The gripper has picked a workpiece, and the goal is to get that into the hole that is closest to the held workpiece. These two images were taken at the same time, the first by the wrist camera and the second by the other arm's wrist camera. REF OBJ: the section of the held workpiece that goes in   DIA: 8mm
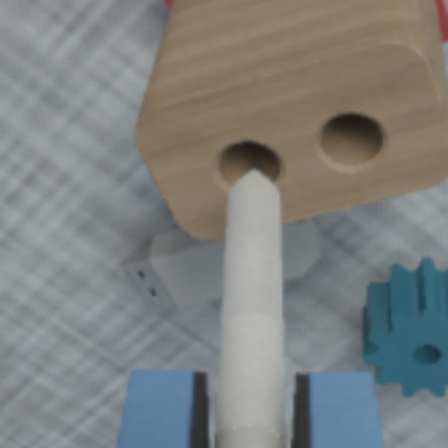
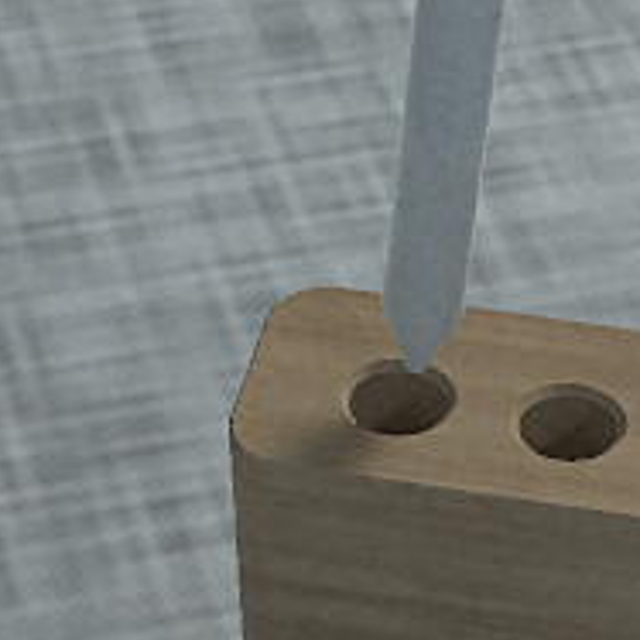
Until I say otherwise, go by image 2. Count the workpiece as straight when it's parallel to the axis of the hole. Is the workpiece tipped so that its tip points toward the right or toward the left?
Its tip points toward the left.
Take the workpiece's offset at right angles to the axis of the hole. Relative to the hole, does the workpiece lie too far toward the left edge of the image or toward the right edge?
It lies too far toward the right edge.
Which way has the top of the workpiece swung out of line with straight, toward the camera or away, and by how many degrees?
Away from the camera, 2.4°
